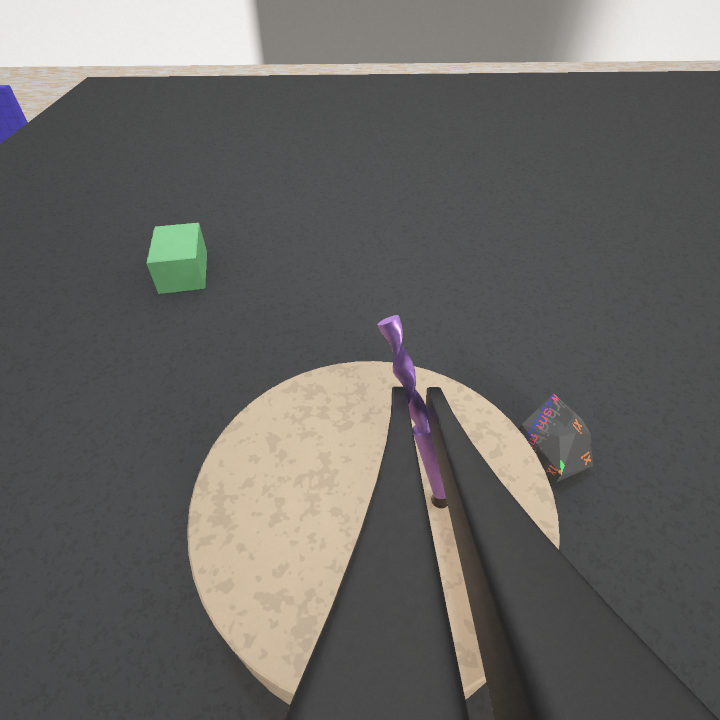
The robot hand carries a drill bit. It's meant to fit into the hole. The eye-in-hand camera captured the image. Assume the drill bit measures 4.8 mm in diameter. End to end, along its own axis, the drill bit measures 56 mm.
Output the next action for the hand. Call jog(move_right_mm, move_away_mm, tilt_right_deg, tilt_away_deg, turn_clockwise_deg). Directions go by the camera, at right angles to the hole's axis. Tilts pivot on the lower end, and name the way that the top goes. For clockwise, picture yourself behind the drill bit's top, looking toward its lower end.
jog(0.0, 0.0, 20, -4, 0)
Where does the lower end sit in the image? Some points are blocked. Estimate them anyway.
(442, 492)
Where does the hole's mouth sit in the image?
(440, 500)
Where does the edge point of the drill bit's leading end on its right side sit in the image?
(448, 493)
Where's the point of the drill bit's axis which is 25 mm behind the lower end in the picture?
(421, 427)
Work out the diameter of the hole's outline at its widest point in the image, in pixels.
19
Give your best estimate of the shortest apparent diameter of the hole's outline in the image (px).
16
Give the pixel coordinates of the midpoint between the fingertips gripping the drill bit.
(415, 398)
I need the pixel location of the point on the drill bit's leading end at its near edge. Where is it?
(440, 498)
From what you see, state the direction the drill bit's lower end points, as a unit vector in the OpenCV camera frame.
[0.29, 0.79, 0.55]
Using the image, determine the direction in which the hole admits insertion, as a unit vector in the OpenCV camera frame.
[-0.01, 0.70, 0.72]
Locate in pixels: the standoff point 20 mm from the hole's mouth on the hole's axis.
(450, 461)
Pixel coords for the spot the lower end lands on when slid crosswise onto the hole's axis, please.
(442, 493)
